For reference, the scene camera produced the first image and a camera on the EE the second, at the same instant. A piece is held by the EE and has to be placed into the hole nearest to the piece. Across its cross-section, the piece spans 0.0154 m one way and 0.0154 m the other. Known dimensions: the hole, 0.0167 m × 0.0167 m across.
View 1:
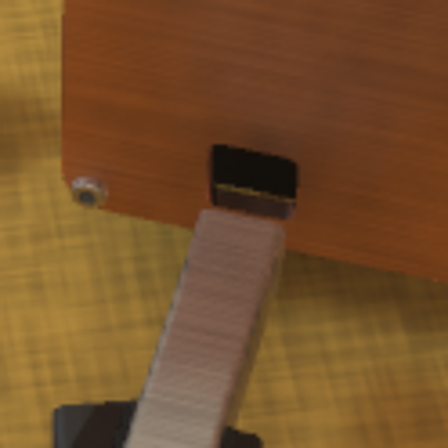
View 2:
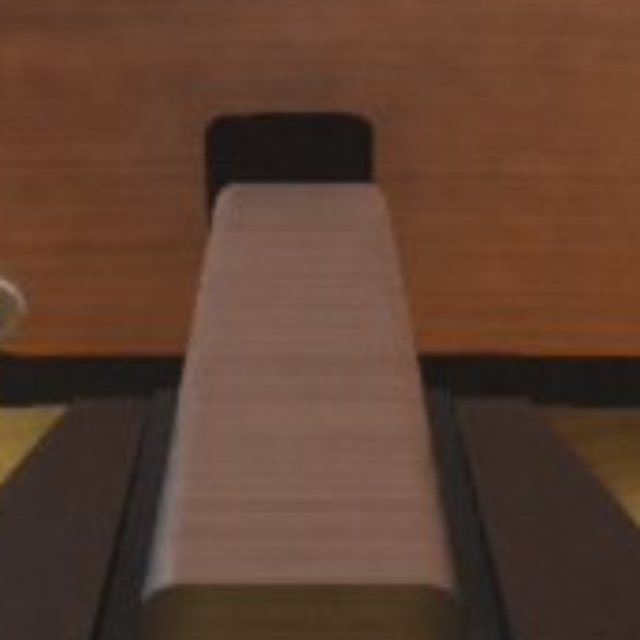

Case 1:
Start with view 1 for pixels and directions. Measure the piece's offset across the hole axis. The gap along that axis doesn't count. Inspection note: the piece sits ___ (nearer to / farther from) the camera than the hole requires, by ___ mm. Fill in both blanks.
Farther from, 3.0 mm

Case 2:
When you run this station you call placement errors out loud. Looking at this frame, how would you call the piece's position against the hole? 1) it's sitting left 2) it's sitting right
2

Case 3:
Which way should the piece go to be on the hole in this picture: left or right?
left
